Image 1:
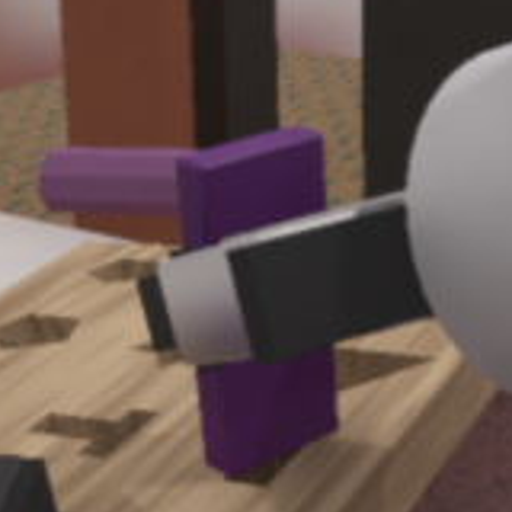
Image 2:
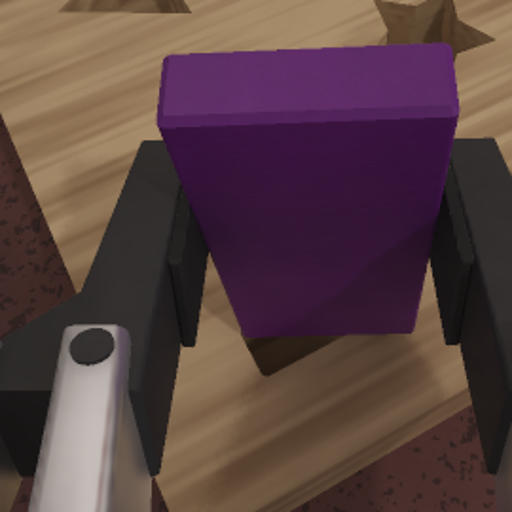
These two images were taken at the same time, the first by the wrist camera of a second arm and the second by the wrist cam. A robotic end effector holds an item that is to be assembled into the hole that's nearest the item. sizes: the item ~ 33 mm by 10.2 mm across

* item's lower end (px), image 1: [273, 449]
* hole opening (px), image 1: [273, 453]
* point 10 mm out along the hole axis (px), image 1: [271, 413]
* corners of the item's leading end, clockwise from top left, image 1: [209, 466], [313, 421], [335, 432], [231, 478]
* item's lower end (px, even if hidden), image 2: [327, 311]
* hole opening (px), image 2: [327, 313]
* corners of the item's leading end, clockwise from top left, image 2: [249, 293], [406, 289], [409, 330], [247, 334]
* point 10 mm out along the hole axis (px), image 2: [328, 293]
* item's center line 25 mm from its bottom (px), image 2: [322, 259]
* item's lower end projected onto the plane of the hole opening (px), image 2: [327, 313]
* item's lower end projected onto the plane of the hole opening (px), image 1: [273, 453]
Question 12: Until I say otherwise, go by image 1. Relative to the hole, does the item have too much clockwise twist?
Yes.
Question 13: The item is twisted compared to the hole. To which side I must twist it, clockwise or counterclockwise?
Counterclockwise
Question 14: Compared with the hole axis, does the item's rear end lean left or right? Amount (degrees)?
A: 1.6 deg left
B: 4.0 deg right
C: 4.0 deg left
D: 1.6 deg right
A
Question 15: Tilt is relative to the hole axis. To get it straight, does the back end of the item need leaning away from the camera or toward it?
Away from the camera
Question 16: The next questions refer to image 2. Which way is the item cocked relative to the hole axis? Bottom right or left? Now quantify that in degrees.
2.9 deg right
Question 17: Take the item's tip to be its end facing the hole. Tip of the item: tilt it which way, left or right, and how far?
2.9° to the left
